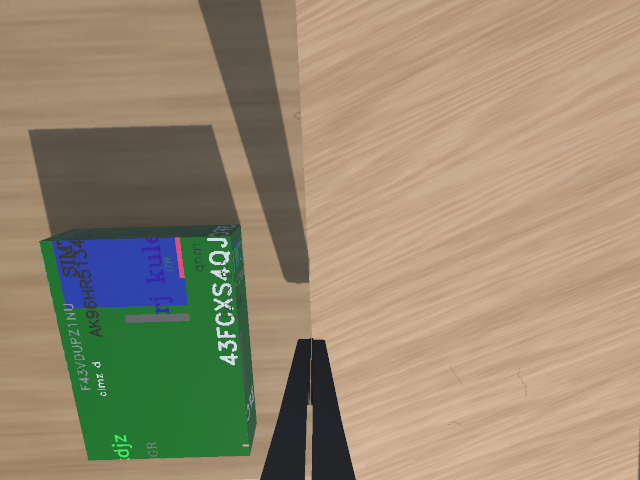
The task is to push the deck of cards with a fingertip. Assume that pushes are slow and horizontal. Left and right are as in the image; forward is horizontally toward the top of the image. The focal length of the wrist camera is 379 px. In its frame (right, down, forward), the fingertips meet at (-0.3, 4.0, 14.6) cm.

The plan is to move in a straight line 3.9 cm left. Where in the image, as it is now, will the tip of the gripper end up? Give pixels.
(209, 346)

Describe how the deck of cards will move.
It slides along with almost no turn.
